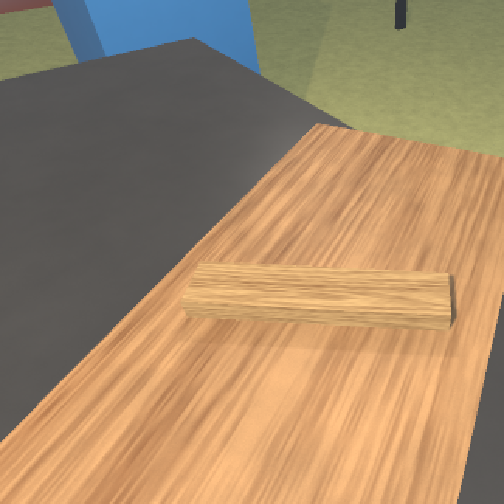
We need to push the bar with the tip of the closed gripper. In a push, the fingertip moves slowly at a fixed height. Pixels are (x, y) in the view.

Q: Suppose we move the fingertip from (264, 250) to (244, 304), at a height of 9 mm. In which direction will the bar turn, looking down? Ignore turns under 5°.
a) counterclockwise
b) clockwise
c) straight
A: a
